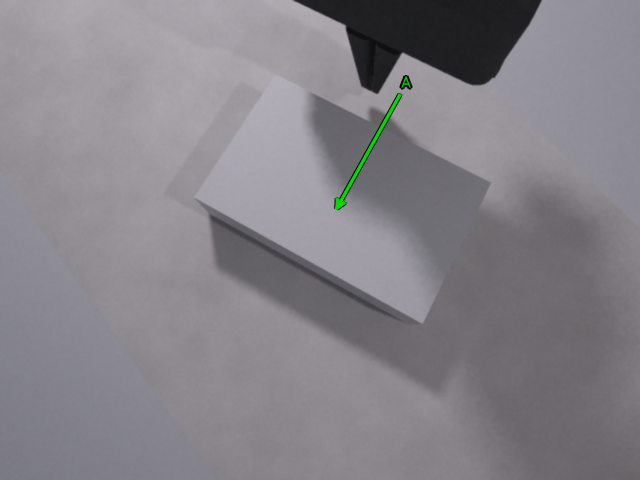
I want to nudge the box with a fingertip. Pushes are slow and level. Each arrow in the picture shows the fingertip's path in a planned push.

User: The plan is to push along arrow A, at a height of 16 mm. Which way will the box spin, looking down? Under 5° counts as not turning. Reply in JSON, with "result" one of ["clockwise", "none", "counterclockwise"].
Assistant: {"result": "none"}
